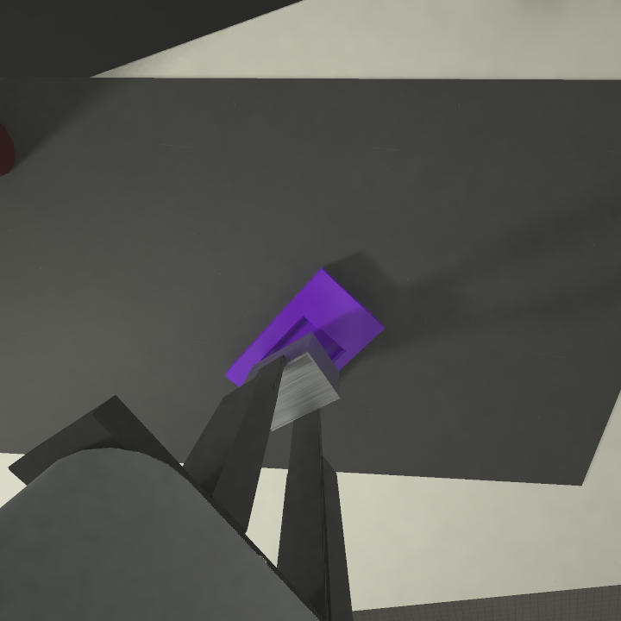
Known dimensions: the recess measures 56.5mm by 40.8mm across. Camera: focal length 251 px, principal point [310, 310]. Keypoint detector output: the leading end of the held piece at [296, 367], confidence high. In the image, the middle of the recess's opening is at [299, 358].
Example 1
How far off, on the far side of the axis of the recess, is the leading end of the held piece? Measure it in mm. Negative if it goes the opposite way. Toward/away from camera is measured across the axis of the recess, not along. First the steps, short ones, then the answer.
Leading end at [296, 367], recess at [299, 358]
Gap along the axis ≈ 13.2 mm
Pushed straight in, it lands at [297, 359]
Its miss has a component of 0.9 px away from the camera
Scale that way ≈ 1.13 px/mm
Offset = 0.9 / 1.13 = 0.8 mm
So: 0.8

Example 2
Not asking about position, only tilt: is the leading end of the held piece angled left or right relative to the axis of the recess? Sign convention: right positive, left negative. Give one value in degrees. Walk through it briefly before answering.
Leading end at [296, 367]
30 mm back along its center line: [289, 391]
If it were straight, that would be at [291, 389]
The difference has a component of 1.6 px left
At about 1.56 px/mm, that's 1.6 / 1.56 = 1.0 mm
Its back end leans asin(1.0 / 30) = 2° that way, so its leading end points right
So: 2

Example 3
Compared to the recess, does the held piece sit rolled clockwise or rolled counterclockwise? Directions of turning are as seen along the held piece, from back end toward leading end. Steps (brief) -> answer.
Across its leading end, its midline runs from [283, 349] to [308, 384]
Matched to the recess, that would run from [278, 352] to [313, 381]
So it's rolled about 15° clockwise
So: Clockwise

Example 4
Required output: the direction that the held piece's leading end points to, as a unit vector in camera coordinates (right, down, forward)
[0.08, -0.30, 0.95]

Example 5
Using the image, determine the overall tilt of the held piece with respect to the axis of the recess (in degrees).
3 deg
